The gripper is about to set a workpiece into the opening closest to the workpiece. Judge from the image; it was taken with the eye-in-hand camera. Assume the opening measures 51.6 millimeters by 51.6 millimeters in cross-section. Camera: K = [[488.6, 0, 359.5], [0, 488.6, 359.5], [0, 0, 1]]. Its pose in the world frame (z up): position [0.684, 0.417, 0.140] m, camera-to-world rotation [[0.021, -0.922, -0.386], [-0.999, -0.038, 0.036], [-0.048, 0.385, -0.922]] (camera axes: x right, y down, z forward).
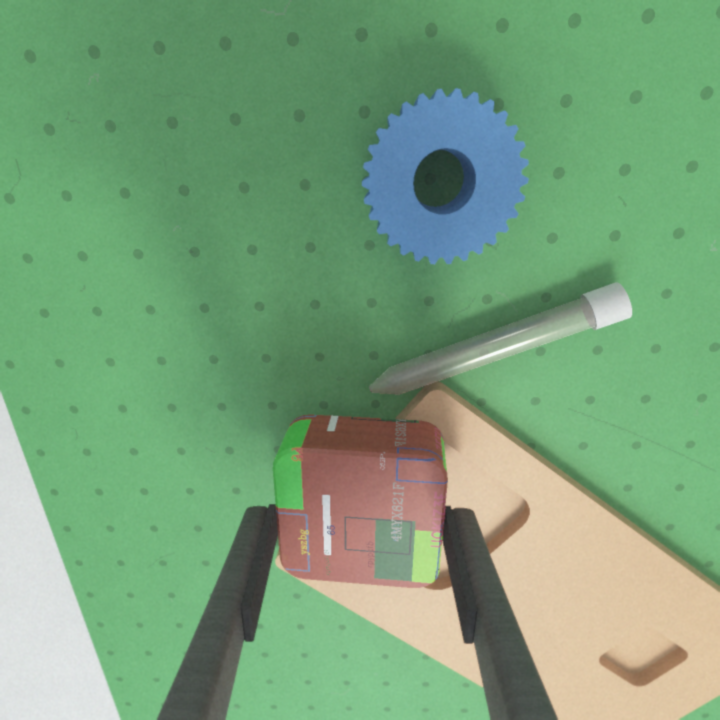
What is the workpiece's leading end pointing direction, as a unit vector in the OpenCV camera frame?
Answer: [0.10, -0.40, 0.91]
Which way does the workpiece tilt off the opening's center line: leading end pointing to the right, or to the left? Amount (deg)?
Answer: 3 degrees right
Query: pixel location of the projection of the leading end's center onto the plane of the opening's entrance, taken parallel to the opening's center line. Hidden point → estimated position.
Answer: [364, 478]
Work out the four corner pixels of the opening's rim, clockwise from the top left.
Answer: [421, 426], [541, 510], [439, 597], [326, 527]
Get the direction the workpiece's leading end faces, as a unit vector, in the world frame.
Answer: [0.02, -0.05, -1.00]
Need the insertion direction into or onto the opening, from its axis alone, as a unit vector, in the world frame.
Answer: [0.00, 0.00, -1.00]
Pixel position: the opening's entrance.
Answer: [431, 519]
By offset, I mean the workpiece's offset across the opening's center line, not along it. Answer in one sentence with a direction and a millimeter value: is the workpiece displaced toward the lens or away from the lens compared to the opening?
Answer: It is displaced 17 mm toward the lens.
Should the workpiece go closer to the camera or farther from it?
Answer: Farther
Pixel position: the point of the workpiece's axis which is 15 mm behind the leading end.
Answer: [360, 512]
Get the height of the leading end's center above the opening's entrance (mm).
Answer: 2
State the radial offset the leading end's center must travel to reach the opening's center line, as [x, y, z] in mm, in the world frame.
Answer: [-15.5, -23.2, 0.0]
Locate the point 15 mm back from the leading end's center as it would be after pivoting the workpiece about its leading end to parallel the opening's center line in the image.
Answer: [362, 511]
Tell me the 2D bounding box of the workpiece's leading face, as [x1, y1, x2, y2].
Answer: [290, 414, 442, 541]
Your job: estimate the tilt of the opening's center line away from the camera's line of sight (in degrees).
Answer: 41
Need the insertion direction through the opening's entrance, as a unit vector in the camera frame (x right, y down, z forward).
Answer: [0.05, -0.38, 0.92]
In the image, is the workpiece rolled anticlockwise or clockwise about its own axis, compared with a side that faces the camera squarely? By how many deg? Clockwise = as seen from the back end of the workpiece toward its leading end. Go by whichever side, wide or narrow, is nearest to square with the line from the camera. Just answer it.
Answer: 6 degrees anticlockwise
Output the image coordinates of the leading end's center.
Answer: [364, 481]
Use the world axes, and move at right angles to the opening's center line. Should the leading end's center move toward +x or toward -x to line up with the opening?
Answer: -x
